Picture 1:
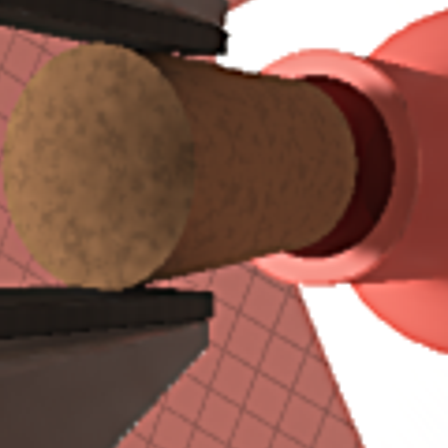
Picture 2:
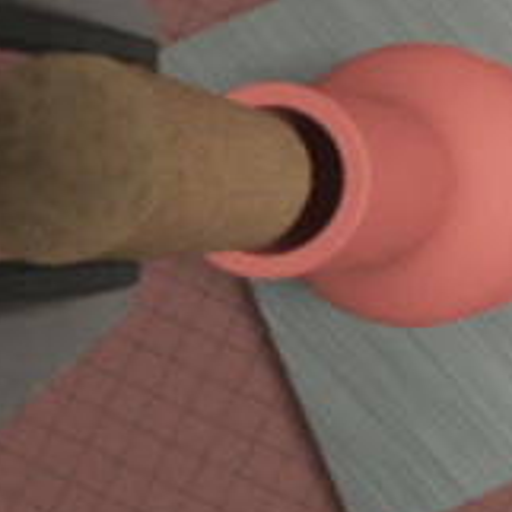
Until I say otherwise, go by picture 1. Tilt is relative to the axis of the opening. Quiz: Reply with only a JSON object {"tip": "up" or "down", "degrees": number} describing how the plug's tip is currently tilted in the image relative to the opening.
{"tip": "up", "degrees": 3}
